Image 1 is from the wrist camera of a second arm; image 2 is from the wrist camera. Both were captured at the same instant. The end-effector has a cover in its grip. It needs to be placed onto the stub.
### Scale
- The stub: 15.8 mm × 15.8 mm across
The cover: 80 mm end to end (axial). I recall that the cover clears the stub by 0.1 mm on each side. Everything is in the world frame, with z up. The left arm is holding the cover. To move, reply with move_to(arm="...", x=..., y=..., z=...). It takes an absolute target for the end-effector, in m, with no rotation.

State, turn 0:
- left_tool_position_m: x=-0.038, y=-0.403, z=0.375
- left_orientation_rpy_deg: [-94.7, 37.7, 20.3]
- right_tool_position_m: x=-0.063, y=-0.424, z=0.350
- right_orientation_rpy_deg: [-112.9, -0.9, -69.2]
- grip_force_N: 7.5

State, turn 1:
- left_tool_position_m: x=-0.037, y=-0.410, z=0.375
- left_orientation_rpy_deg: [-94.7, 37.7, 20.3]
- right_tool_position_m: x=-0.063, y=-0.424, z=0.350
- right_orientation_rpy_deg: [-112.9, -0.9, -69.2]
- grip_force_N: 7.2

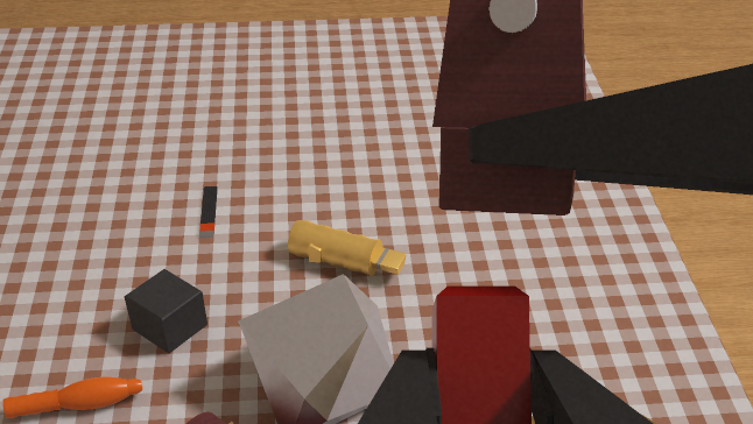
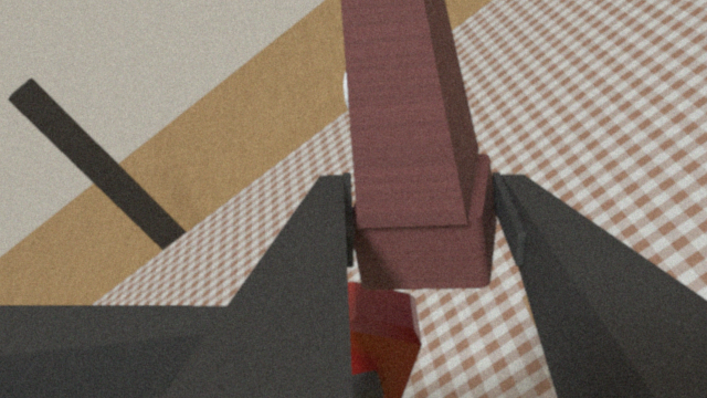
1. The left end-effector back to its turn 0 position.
move_to(arm="left", x=-0.038, y=-0.403, z=0.375)
